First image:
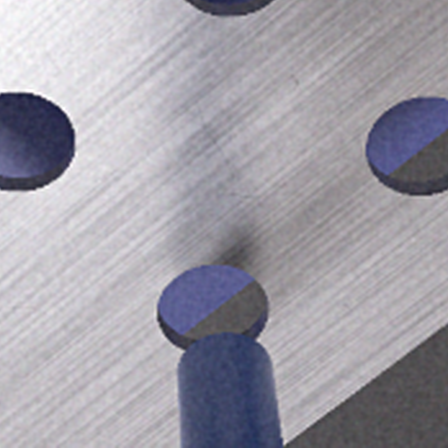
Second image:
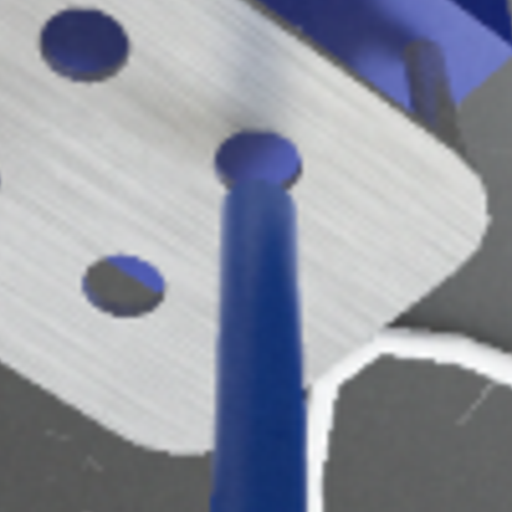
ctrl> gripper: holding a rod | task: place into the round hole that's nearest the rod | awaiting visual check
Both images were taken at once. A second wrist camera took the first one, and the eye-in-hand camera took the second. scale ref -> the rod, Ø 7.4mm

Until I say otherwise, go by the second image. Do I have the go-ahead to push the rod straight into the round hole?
Yes. It's lined up and straight, so slide it straight in.
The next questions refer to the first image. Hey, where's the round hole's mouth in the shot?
[212, 311]
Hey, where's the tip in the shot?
[225, 372]
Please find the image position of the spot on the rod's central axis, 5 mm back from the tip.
[229, 419]
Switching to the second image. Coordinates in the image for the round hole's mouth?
[257, 165]
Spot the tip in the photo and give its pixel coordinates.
[258, 209]
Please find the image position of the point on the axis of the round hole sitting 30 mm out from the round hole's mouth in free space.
[259, 424]
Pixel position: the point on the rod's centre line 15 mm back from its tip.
[259, 336]
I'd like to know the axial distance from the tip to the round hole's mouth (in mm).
6.8
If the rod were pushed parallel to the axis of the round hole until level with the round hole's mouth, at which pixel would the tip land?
[258, 160]
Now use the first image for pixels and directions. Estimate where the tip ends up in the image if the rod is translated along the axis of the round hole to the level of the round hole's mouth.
[219, 312]
